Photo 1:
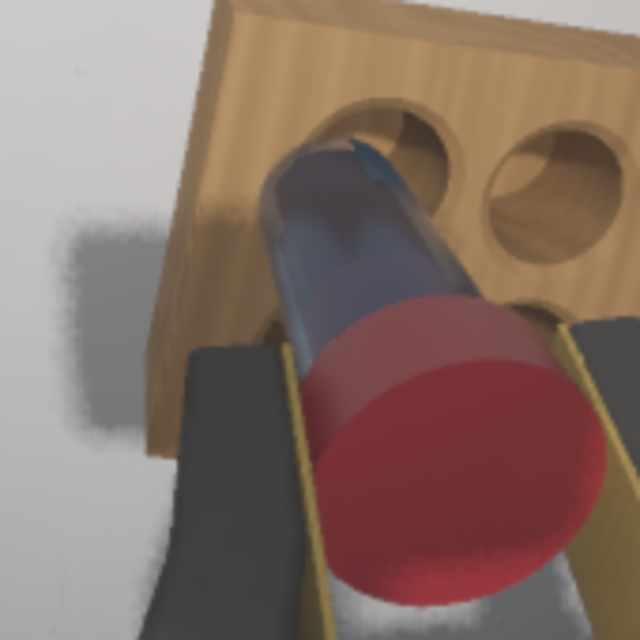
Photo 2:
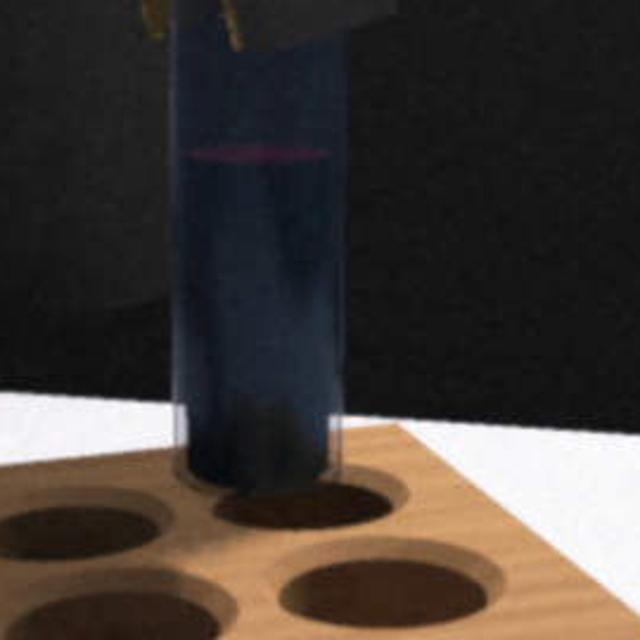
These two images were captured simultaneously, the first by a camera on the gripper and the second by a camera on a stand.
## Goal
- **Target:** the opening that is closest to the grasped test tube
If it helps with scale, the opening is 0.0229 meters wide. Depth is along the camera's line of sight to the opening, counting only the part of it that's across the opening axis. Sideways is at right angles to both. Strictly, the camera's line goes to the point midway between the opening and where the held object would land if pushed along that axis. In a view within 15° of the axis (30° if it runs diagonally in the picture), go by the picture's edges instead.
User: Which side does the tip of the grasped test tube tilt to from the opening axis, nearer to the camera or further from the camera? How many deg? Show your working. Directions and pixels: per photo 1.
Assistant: If it were straight, the grasped test tube would be seen about 24° from end-on
It's seen about 22° from end-on
Its tail end leans 24 - 22 = 2° nearer to the camera, so its tip points further from the camera
Answer: 2° further

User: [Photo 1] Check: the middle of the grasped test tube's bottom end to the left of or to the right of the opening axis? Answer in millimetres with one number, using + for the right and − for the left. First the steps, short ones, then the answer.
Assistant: Tip at (330, 204), opening at (378, 183)
Gap along the axis ≈ 0.5 mm
Pushed straight in, it lands at (329, 203)
Its miss has a component of 52.4 px to the left
Scale that way ≈ 6.82 px/mm
Offset = 52.4 / 6.82 = 7.7 mm
Answer: -7.7
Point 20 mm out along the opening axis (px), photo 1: (408, 236)
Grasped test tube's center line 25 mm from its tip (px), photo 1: (359, 269)
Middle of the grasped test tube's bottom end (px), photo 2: (257, 477)
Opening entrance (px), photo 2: (302, 494)
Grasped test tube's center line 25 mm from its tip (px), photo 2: (257, 285)
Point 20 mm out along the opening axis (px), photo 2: (298, 338)
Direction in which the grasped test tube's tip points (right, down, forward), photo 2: [0.00, 0.99, 0.12]
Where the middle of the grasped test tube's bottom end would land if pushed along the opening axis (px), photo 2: (257, 481)
